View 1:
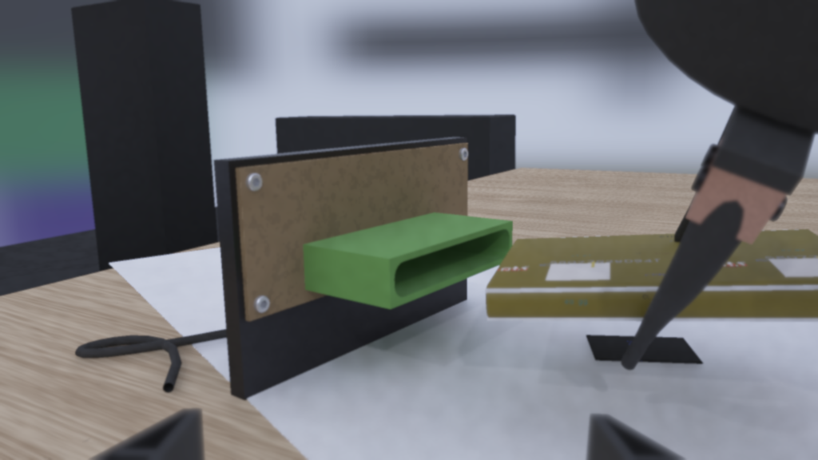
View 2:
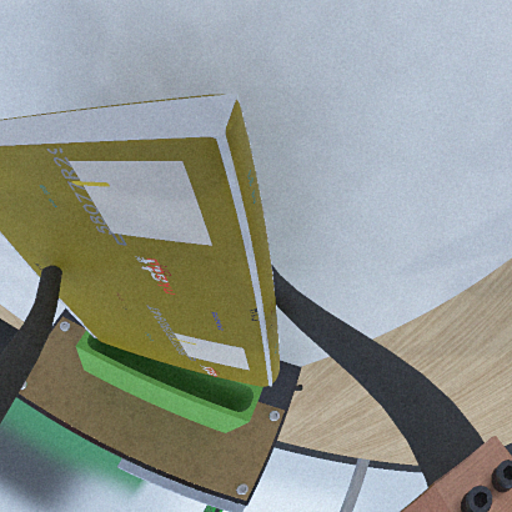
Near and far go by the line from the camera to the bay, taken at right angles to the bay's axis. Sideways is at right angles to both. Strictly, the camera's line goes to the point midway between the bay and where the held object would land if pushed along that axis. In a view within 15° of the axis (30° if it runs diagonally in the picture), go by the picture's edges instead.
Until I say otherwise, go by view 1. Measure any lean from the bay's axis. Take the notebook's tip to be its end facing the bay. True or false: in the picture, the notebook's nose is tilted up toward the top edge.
False
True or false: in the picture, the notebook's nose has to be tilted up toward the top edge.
True
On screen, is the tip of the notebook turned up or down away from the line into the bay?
down
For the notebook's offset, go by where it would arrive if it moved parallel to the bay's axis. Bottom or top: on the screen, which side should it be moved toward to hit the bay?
top
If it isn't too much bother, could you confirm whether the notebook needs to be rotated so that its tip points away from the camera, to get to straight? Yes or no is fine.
Yes
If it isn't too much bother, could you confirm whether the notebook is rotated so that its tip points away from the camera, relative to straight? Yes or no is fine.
No
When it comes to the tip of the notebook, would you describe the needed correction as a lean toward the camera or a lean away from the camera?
Away
